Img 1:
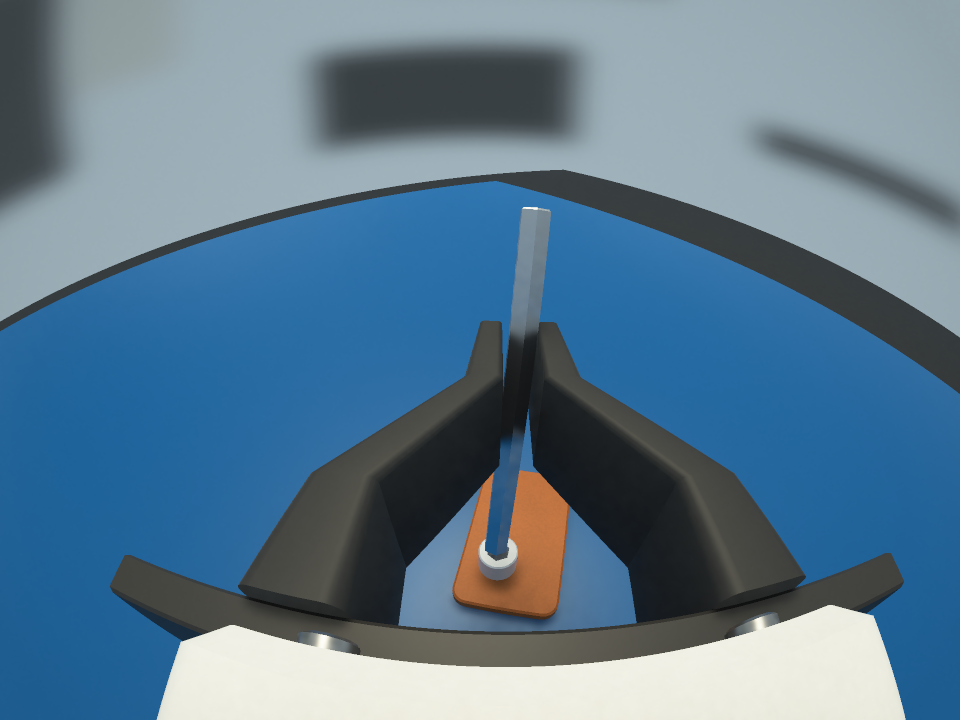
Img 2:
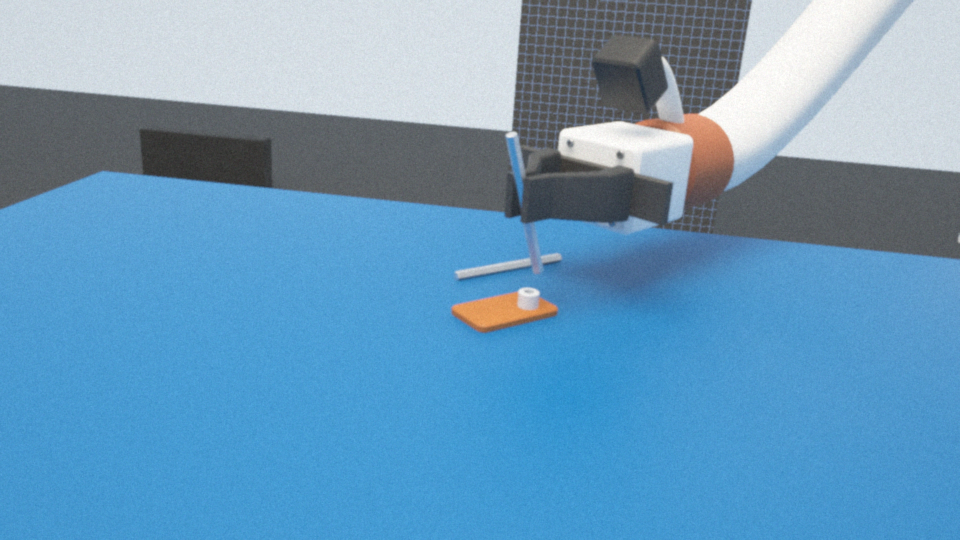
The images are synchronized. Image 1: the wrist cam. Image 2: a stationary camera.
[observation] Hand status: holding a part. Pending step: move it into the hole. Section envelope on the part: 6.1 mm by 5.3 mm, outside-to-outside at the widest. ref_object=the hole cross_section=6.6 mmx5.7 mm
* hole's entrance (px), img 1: (498, 551)
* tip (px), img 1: (495, 548)
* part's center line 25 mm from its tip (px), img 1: (506, 467)
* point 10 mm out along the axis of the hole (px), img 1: (499, 533)
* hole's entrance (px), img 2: (529, 291)
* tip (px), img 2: (538, 271)
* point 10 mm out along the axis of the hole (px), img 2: (530, 274)
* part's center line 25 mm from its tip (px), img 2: (530, 230)
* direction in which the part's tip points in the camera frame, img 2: [0.20, 0.85, 0.49]
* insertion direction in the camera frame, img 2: [-0.06, 0.94, 0.34]
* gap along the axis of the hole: 11 mm
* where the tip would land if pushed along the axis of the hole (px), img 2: (536, 290)
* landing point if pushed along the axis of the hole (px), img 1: (494, 566)
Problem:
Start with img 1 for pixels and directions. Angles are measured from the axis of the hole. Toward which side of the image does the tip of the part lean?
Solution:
Left
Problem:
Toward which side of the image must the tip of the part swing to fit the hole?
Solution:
Right
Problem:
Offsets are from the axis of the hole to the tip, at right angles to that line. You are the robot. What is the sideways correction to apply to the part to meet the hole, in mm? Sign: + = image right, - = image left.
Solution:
+1 mm
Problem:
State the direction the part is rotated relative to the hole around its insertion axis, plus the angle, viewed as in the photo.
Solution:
counterclockwise, 10.6°
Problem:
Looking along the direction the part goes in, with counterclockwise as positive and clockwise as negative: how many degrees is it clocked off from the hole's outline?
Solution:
10.6°
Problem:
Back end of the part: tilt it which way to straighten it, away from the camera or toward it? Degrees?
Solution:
Toward the camera, 17.7°
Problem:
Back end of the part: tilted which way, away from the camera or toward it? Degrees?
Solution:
Away from the camera, 17.7°
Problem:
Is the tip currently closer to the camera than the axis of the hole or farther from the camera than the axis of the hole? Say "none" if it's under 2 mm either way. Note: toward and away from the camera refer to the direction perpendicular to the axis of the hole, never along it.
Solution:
closer
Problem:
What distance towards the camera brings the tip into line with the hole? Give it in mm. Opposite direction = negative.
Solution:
-5
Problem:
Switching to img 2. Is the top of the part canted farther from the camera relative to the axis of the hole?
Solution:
no
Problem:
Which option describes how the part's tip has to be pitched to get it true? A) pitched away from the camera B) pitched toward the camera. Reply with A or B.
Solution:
B
